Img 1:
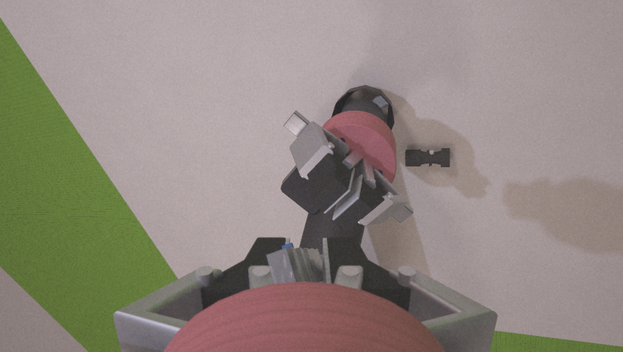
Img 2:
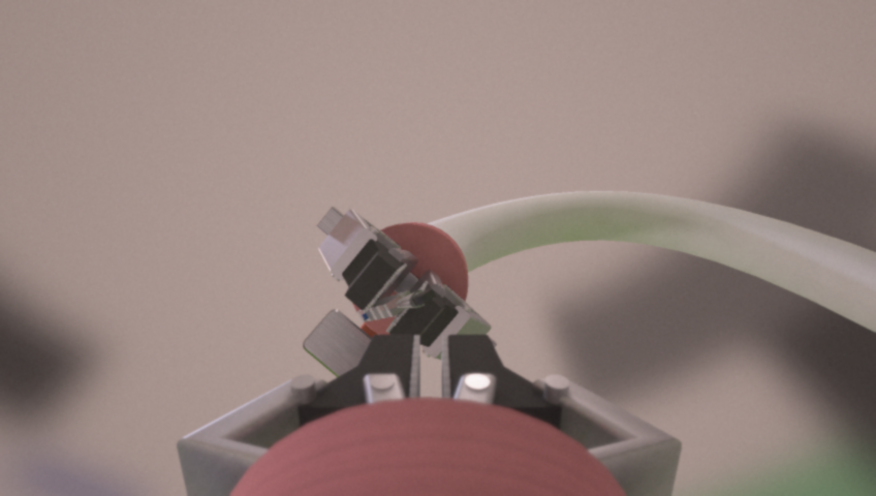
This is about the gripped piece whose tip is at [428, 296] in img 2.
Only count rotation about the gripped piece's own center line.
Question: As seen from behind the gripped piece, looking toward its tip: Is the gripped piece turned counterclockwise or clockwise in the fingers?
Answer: Counterclockwise
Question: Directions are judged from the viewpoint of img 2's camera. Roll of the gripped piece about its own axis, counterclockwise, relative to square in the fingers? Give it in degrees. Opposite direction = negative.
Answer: -18
